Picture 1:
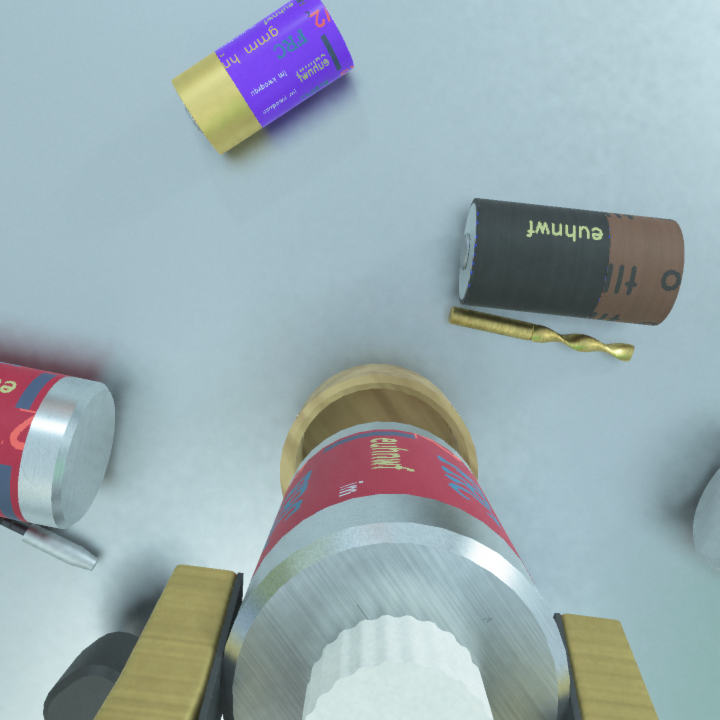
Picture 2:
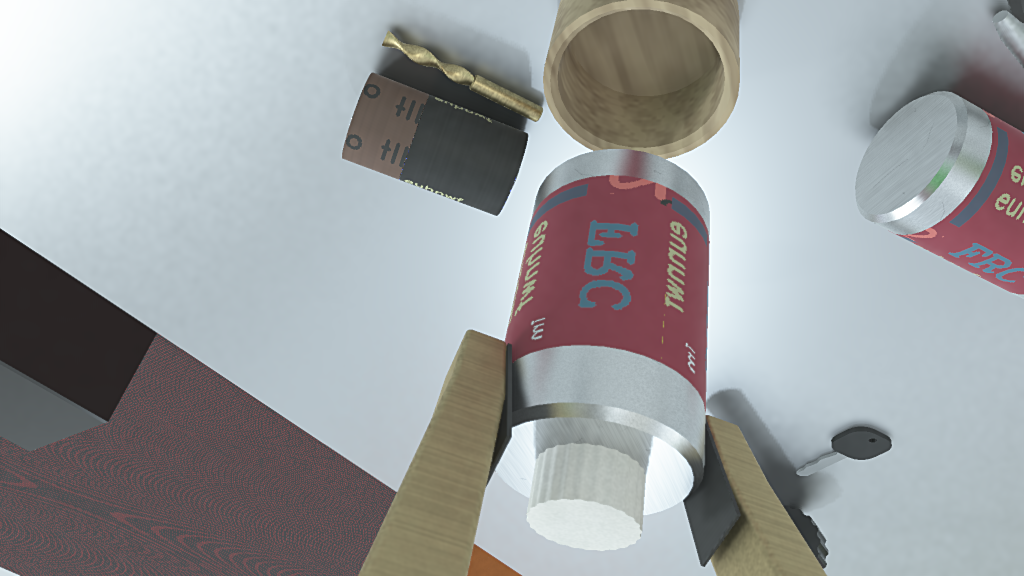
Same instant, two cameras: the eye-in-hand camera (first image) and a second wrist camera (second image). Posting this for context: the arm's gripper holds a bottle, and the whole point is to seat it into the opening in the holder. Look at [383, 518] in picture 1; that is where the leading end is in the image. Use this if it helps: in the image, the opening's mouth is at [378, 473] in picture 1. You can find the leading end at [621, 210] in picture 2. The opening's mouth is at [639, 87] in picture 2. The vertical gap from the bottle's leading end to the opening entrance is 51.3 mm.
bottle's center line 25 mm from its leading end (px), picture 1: [385, 557]
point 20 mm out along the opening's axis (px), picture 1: [379, 491]
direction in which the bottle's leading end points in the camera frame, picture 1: [0.01, -0.10, 0.99]
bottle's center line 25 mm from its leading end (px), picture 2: [612, 281]
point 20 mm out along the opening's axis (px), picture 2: [634, 129]
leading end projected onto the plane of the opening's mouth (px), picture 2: [635, 92]
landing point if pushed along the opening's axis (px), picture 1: [379, 466]
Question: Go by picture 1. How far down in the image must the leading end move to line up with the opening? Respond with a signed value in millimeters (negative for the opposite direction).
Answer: +2.1
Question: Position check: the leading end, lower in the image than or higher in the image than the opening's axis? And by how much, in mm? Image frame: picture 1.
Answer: 2.1 mm higher
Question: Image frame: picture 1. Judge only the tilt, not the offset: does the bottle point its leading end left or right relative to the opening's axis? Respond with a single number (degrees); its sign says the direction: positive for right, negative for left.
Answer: +0.1
